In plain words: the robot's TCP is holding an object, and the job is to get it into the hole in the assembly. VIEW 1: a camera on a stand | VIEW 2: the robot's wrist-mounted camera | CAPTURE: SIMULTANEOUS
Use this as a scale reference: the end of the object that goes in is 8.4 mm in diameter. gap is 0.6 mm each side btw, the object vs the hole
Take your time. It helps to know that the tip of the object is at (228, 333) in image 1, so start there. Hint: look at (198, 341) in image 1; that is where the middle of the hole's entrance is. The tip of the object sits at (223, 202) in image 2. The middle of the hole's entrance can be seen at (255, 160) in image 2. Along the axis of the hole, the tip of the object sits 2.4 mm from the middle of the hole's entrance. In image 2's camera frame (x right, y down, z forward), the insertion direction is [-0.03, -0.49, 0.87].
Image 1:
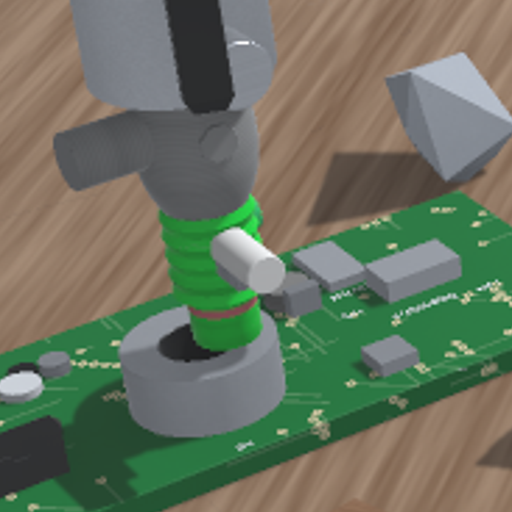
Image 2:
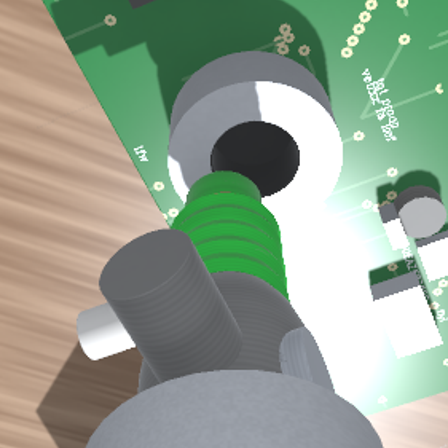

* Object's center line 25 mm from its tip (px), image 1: (196, 153)
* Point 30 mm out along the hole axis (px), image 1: (159, 126)
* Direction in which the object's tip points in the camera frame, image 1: [0.04, 0.87, 0.50]
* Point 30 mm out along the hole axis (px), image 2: (276, 355)
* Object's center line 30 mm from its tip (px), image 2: (231, 414)
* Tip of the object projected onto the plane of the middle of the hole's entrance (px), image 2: (223, 190)
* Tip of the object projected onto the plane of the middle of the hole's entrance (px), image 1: (231, 350)
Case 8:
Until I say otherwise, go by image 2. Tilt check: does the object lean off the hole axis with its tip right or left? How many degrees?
0°
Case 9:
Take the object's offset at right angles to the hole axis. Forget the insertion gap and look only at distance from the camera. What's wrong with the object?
Too far from the camera.
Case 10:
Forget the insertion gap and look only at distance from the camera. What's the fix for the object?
Move it toward the camera.
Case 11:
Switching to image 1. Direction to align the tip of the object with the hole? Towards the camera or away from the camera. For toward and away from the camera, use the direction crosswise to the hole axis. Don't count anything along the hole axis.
Away
